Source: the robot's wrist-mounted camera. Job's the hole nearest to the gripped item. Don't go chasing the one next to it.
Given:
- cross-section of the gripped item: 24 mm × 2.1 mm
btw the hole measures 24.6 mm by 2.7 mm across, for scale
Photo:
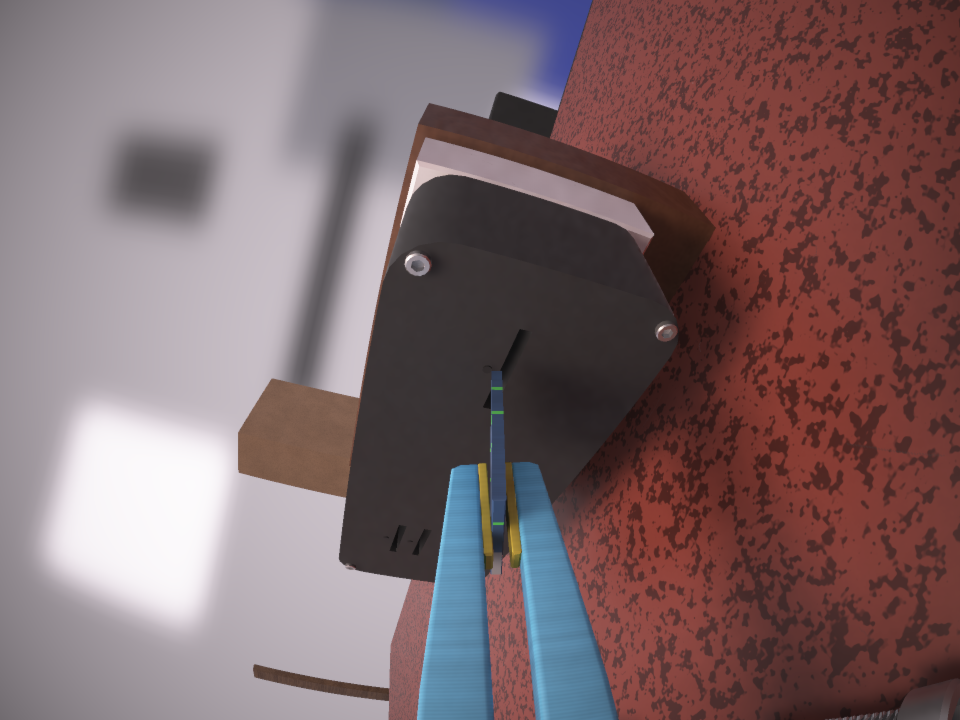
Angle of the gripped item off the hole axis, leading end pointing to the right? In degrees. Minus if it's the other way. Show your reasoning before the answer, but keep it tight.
Leading end at [495, 414]
30 mm back along its center line: [497, 532]
If it were straight, that would be at [498, 543]
The difference has a component of 0.9 px to the left
At about 5.78 px/mm, that's 0.9 / 5.78 = 0.2 mm
Its back end leans asin(0.2 / 30) = 0° that way
Answer: 0
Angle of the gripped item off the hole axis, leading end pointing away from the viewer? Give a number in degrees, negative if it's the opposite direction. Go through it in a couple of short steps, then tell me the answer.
If it were straight, the gripped item would be seen about 50° from end-on
It's seen about 43° from end-on
Its back end leans 50 - 43 = 7° toward the viewer, so its leading end points away from the viewer
Answer: 7
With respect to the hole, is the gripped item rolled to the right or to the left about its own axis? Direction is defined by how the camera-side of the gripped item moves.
left
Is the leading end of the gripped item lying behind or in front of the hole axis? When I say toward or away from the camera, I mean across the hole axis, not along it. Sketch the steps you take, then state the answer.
Leading end at [495, 414], hole at [505, 372]
Gap along the axis ≈ 6.3 mm
Pushed straight in, it lands at [495, 393]
Its miss has a component of 20.0 px away from the viewer
Scale that way ≈ 3.16 px/mm
Offset = 20.0 / 3.16 = 6.3 mm
Answer: behind
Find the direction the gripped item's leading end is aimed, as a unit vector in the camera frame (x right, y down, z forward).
[0.01, -0.58, 0.81]
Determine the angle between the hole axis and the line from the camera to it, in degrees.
45°
